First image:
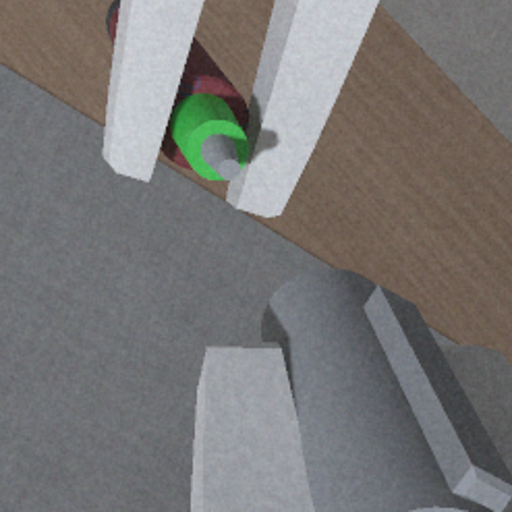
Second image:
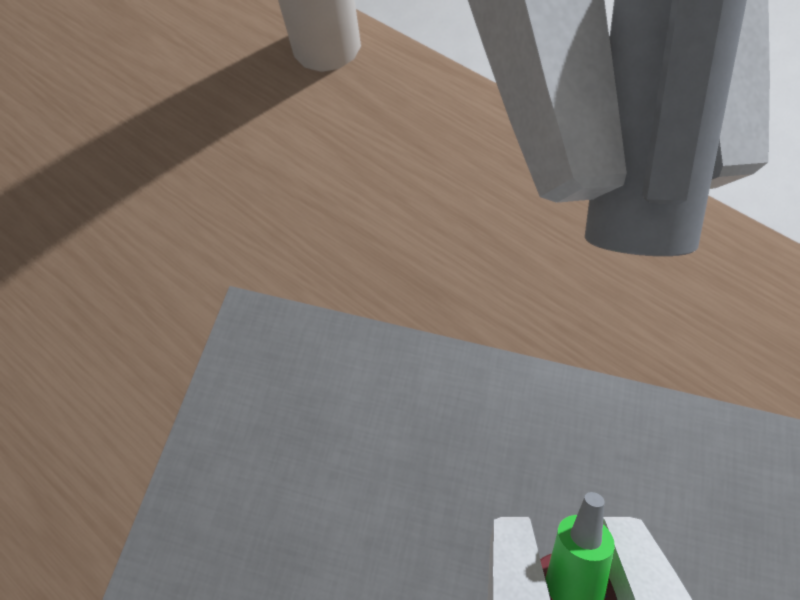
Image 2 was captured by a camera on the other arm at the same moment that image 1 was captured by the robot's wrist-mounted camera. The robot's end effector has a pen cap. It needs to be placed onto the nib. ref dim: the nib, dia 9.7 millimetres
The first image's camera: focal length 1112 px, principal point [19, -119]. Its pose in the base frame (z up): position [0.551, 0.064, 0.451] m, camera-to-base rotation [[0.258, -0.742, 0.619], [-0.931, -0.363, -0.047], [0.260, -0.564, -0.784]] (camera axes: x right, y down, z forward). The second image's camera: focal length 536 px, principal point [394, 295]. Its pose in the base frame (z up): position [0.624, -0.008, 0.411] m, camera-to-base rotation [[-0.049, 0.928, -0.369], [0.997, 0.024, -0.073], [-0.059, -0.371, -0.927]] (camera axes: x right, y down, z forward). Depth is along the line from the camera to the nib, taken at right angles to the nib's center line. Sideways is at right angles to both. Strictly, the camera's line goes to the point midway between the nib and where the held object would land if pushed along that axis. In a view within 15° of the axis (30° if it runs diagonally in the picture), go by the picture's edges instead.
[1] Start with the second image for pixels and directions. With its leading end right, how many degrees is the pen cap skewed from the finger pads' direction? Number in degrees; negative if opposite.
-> -2
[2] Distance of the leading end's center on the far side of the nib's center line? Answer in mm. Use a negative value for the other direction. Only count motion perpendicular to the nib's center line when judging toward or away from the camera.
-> 0
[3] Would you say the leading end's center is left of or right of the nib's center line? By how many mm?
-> 2 mm left
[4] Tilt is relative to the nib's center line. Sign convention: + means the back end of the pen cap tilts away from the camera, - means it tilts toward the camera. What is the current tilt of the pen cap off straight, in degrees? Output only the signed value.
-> +7
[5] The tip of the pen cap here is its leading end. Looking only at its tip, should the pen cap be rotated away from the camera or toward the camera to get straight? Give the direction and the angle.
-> Away from the camera, 7°
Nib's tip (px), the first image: [229, 169]
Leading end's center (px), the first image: [326, 326]
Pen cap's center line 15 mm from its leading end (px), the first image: [370, 433]
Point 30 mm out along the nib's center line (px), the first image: [286, 263]
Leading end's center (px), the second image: [638, 243]
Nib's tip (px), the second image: [594, 499]
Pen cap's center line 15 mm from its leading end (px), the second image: [659, 112]
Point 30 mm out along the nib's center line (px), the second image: [633, 331]
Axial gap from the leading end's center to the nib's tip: 42 mm
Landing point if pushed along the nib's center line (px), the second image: [584, 494]
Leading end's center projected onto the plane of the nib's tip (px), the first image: [236, 178]
